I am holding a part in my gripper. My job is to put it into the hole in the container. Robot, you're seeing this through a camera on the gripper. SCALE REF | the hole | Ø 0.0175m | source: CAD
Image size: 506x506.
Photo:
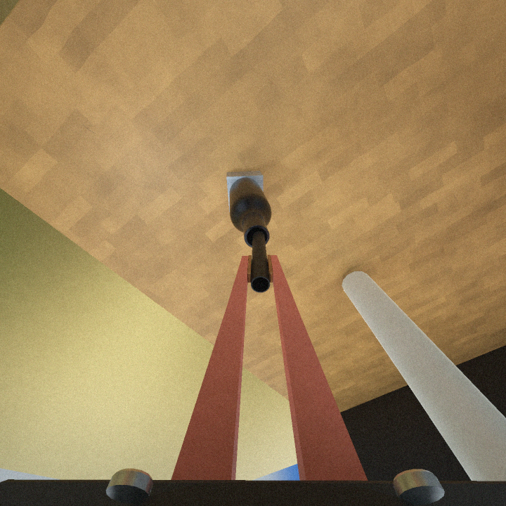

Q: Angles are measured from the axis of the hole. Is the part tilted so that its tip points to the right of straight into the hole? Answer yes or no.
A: yes
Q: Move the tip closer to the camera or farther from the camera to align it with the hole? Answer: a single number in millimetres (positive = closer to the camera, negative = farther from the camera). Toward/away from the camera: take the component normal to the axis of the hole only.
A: -1
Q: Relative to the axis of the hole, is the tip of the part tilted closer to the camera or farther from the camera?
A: farther
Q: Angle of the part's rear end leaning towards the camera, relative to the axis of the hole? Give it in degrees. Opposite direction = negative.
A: 8
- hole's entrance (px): (257, 237)
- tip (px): (258, 237)
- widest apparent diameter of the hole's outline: 21 px
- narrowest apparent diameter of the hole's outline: 19 px
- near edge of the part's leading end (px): (257, 231)
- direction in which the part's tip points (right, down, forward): [0.01, -0.41, 0.91]
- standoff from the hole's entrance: 2 mm
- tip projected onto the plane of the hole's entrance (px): (258, 236)
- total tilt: 9°
